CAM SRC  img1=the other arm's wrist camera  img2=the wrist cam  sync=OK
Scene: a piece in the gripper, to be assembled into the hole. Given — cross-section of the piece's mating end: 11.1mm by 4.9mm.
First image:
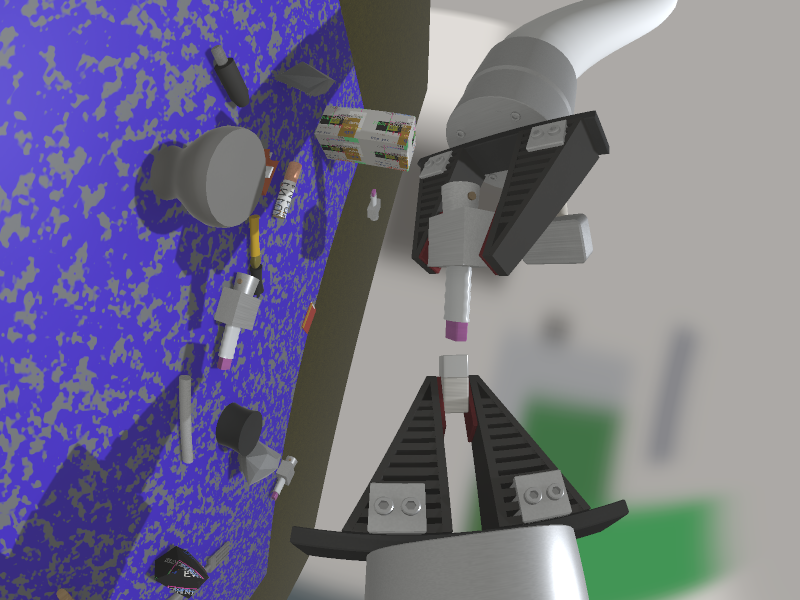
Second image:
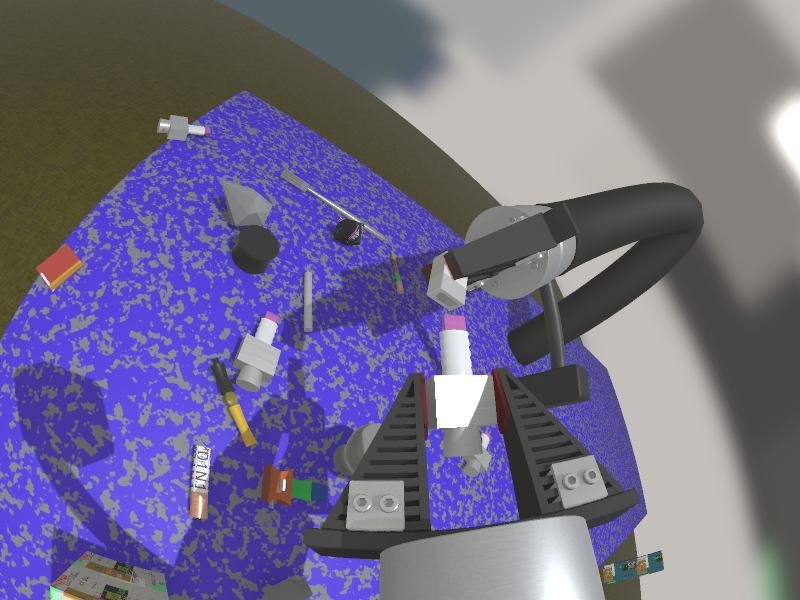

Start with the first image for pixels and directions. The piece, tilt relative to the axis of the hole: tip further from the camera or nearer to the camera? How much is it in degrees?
15 degrees further
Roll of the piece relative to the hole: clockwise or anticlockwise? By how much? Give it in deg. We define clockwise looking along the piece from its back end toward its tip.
23 degrees anticlockwise
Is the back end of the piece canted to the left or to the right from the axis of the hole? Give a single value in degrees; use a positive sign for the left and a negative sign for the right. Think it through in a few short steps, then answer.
Tip at x=454, y=339
50 mm back along its center line: x=460, y=218
If it were straight, that would be at x=450, y=228
The difference has a component of 9.2 px to the right
At about 2.29 px/mm, that's 9.2 / 2.29 = 4.0 mm
Its back end leans asin(4.0 / 50) = 5° that way, so its tip points to the left
So: -5
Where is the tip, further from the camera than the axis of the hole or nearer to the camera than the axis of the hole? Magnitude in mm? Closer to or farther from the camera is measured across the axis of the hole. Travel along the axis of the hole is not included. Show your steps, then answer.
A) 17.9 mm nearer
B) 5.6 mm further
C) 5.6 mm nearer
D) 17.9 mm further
The first image: tip at x=454, y=339, hole at x=452, y=355
The second image: tip at x=452, y=317, hole at x=445, y=300
Let g be the gap along the axis, d the offset away from the first image's camera, and s the offset to the right in the first image
s ≈ 0.9 mm
In the first image it looks 6.7 mm out along the axis: 1.0 g - 0.03 d = 6.7
In the second image it looks 4.3 mm across the axis (right is positive): -0.64 d + 0.77 s = 4.3
Solving: g = 6.5 mm, d = -5.6 mm
So: C
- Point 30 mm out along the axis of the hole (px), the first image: x=451, y=287
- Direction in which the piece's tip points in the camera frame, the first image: [-0.04, 1.00, 0.06]
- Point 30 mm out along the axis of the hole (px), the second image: x=436, y=357
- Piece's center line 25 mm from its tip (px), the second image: x=457, y=368
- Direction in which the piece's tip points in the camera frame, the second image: [-0.03, -0.90, 0.44]
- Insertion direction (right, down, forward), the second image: [0.21, -0.81, 0.55]
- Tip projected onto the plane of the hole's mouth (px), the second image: x=453, y=305
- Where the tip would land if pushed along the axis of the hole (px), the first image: x=455, y=354
